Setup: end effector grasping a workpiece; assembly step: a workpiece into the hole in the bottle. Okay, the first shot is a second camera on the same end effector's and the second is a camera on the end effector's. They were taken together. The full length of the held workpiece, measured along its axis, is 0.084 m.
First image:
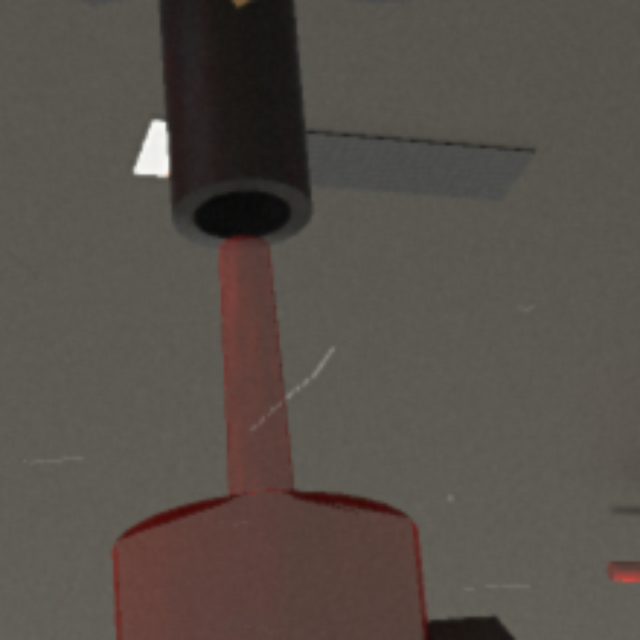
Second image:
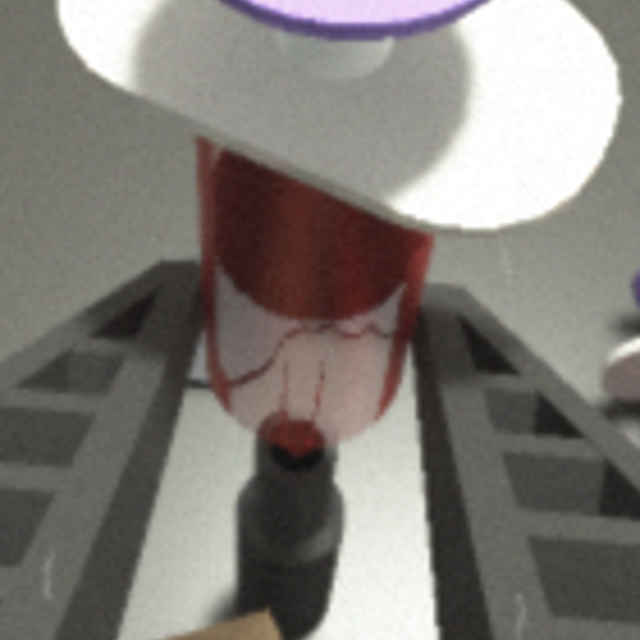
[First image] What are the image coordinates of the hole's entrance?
(242, 215)

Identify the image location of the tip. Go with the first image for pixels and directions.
(244, 248)

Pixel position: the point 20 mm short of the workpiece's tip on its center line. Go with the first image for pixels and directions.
(264, 531)

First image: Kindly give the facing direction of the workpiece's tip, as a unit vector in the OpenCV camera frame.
[-0.07, -0.94, 0.32]

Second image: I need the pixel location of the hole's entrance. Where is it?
(296, 444)

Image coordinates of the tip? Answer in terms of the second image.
(297, 440)

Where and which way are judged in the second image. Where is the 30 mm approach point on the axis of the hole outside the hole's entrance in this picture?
(307, 319)

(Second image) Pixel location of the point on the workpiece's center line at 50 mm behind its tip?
(320, 192)

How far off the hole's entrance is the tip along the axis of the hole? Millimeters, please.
2.8 mm

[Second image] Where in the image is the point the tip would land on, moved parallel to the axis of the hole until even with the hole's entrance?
(296, 450)

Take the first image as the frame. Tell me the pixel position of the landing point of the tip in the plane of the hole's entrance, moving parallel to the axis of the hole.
(241, 210)

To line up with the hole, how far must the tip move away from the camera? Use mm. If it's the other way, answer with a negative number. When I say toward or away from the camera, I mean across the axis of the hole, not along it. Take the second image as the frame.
0.7

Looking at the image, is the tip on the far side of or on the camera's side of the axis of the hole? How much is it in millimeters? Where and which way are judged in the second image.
Camera's side, 0.7 mm

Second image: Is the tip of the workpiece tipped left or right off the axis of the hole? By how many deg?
0°
